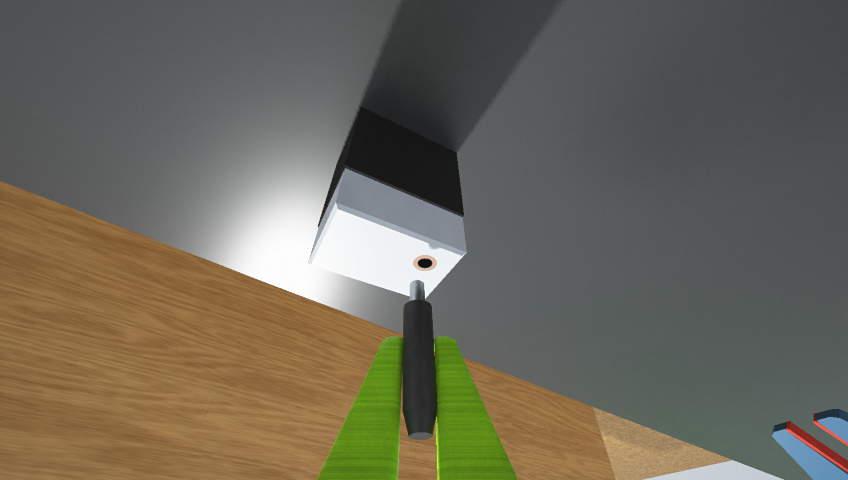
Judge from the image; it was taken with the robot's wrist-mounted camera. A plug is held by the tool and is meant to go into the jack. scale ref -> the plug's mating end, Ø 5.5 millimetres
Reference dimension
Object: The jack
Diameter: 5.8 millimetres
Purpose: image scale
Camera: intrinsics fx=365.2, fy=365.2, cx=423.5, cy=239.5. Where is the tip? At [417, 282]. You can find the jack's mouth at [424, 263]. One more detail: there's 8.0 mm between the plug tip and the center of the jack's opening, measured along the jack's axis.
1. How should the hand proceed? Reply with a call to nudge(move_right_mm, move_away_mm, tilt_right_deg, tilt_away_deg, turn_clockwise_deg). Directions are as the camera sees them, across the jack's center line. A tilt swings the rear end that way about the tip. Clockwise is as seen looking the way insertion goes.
nudge(2.9, -2.0, -2, -1, 0)

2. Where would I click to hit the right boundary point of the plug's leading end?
[422, 282]

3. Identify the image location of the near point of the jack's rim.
[425, 258]

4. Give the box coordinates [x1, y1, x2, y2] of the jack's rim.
[417, 258, 432, 268]

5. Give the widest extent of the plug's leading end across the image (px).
10

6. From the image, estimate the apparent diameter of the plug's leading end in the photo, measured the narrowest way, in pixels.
6

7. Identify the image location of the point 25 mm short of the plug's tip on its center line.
[418, 344]

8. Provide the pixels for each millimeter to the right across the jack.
2.6

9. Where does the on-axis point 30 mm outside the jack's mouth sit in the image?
[425, 332]

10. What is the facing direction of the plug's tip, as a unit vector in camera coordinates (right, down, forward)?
[-0.03, -0.71, 0.70]

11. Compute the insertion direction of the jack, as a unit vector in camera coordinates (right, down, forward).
[0.00, -0.70, 0.71]

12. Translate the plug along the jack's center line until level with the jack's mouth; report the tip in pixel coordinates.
[417, 266]
